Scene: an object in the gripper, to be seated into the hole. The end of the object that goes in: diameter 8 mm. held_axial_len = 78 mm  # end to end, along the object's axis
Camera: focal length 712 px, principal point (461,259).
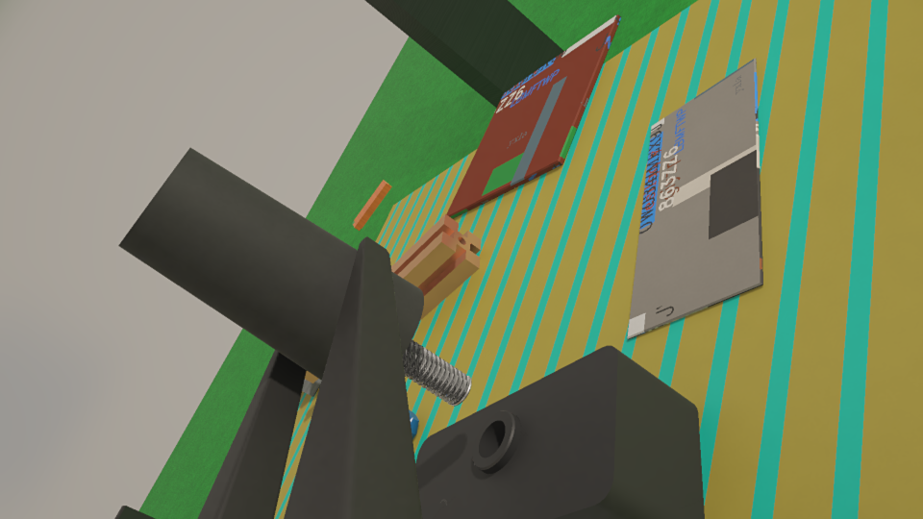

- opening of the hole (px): (491,438)
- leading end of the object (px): (461,391)
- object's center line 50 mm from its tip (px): (277,274)
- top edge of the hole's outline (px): (501,421)
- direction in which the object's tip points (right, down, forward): [0.75, 0.55, 0.37]
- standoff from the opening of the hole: 9.2 mm
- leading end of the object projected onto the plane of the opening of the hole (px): (491,409)
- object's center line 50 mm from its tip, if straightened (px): (274,277)
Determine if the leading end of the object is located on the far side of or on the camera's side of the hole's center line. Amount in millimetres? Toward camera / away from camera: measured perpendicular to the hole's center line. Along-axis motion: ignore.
far side, 6.7 mm
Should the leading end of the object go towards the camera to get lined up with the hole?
yes
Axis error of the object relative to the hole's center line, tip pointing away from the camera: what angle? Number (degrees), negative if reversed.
1
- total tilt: 1°
